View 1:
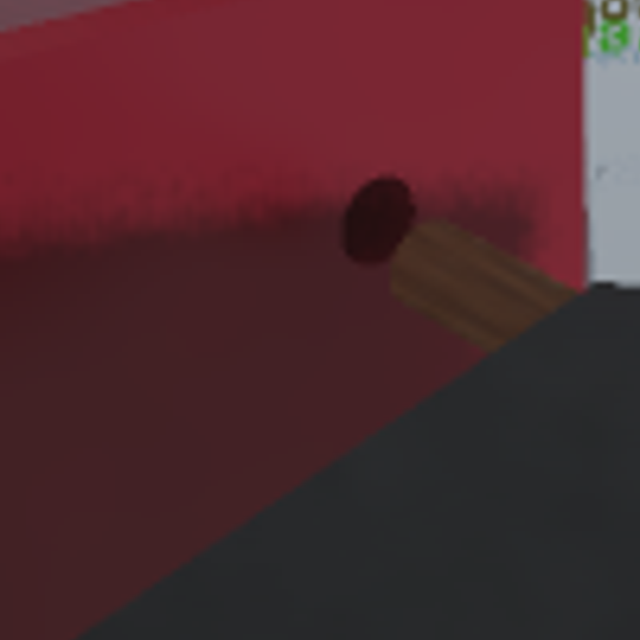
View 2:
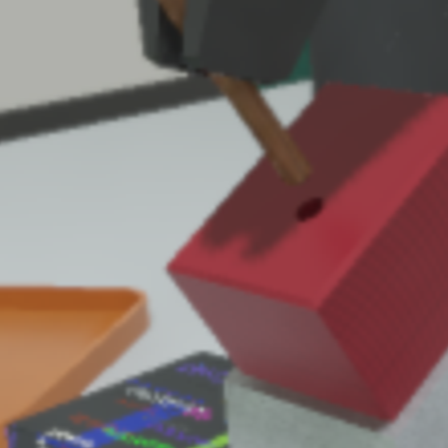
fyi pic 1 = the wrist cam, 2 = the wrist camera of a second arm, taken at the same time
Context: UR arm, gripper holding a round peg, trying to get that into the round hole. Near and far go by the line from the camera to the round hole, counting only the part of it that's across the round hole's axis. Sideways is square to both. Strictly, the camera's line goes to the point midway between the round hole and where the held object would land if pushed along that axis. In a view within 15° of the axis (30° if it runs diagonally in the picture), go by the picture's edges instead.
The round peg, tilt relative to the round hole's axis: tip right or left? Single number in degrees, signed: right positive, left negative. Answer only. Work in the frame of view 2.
+1
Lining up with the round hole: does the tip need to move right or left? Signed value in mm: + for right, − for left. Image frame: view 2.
-1.6
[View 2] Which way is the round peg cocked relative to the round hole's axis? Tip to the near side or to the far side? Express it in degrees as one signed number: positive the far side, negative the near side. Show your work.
If it were straight, the round peg would be seen about 58° from end-on
It's seen about 62° from end-on
Its back end leans 62 - 58 = 4° to the far side, so its tip points to the near side
Final answer: -4
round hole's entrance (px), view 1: (378, 221)
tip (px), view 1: (419, 258)
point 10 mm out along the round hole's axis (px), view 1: (491, 268)
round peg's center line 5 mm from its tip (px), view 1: (475, 290)
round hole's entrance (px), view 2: (310, 209)
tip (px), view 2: (300, 178)
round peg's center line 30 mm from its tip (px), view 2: (208, 44)
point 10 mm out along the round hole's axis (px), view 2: (282, 168)
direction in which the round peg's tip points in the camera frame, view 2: [0.51, 0.76, 0.41]
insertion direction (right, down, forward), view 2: [0.48, 0.74, 0.48]
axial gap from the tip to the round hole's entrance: 5.9 mm
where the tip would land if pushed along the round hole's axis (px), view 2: (316, 202)
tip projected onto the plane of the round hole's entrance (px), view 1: (354, 230)
